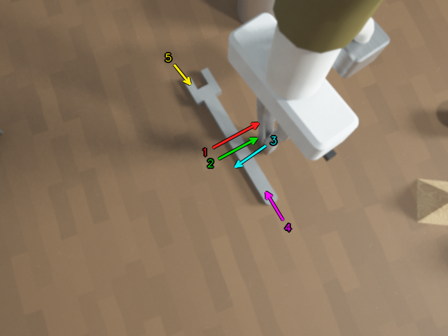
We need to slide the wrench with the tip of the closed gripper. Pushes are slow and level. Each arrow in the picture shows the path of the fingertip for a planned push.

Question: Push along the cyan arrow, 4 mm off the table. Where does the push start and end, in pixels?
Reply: From (265, 146) to (235, 166)

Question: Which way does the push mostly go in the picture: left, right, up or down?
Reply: left

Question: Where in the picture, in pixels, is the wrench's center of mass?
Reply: (229, 131)

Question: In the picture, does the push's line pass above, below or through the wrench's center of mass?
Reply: Below it

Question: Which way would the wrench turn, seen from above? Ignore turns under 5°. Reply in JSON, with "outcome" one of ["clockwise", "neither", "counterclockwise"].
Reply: {"outcome": "clockwise"}
